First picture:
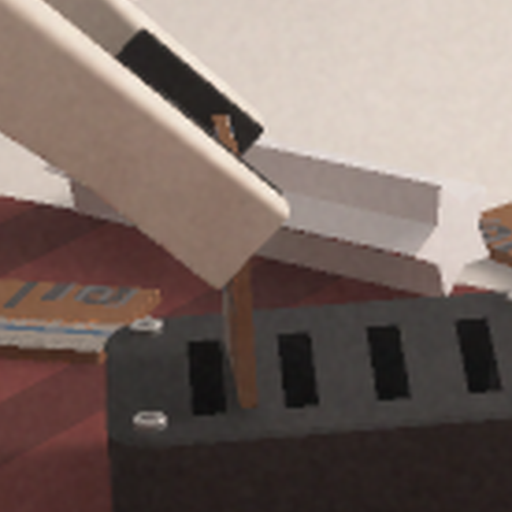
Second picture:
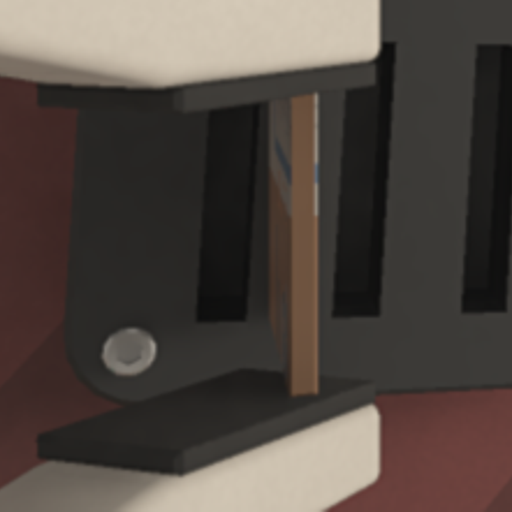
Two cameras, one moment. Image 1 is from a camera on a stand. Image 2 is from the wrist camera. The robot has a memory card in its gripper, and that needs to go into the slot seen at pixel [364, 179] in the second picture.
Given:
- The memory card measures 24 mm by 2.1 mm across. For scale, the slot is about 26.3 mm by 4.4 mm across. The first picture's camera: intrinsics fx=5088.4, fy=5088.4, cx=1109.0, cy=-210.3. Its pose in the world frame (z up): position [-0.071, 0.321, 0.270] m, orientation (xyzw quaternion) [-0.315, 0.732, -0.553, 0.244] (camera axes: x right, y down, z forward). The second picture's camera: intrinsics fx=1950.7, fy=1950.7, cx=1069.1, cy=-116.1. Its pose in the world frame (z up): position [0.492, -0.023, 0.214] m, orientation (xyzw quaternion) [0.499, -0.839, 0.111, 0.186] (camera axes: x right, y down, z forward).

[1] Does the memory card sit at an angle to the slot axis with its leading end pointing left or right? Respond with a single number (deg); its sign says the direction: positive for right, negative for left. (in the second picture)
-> 0
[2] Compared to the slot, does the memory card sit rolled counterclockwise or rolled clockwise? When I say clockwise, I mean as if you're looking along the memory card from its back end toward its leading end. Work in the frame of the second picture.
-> Counterclockwise
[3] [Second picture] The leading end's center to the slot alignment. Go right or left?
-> Right
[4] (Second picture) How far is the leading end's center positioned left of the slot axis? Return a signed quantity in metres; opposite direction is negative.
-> 0.007
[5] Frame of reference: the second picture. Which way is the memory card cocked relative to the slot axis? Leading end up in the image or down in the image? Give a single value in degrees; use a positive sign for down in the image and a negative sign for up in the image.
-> 0
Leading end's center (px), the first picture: [241, 374]
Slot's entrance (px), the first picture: [297, 369]
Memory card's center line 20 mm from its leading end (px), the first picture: [232, 231]
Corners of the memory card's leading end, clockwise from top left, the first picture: [225, 342], [241, 340], [258, 408], [241, 409]
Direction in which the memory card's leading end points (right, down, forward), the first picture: [0.01, 0.96, 0.27]
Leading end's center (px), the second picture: [281, 186]
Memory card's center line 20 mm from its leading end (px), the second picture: [294, 220]
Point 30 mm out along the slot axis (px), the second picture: [399, 229]
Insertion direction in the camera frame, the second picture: [-0.42, 0.00, 0.91]
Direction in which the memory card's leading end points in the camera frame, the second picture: [-0.42, 0.00, 0.91]
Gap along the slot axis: 0.000 m
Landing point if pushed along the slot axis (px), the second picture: [281, 186]
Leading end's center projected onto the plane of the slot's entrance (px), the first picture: [241, 375]
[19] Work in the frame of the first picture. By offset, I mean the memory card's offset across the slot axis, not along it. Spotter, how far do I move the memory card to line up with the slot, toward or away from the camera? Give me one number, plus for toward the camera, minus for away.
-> -1 mm
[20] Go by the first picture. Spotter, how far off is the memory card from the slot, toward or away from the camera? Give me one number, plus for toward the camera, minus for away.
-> +1 mm
